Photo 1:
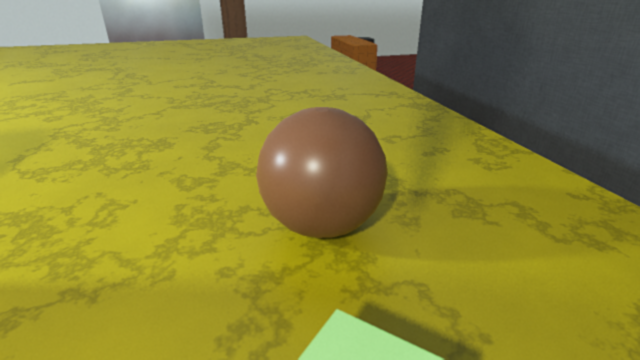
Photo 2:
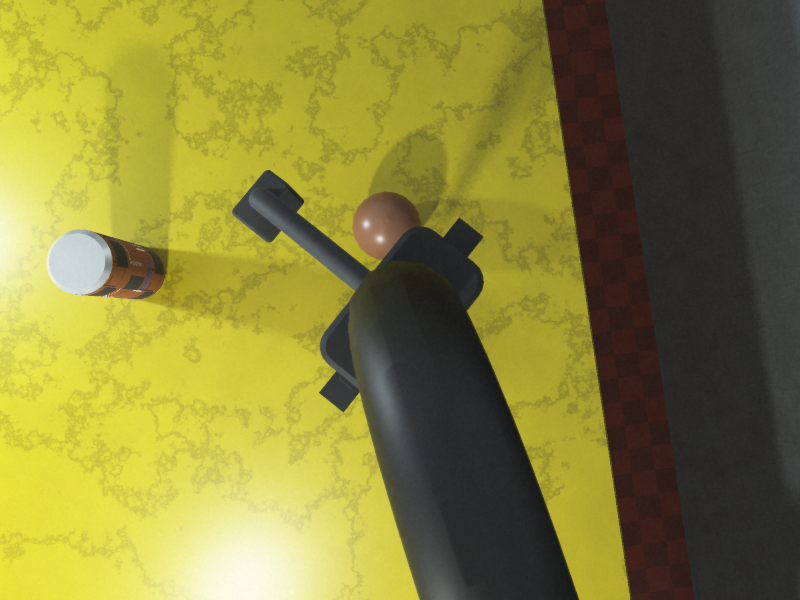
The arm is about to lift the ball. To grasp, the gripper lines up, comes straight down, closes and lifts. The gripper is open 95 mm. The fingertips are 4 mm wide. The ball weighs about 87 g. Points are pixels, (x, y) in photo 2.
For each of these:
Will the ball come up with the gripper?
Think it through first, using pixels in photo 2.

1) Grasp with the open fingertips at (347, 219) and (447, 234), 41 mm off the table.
Way in: clear.
The fingers overlap it by 25 mm from their tips.
Width at the pads: 62 mm
Once gripped, the pads press on it about 10° from head-on.
Weight: about 87 g
Center of mass: (386, 226), 0 mm horizontally from the middle of where it's gripped
The pads can hold that.
Answer: Yes
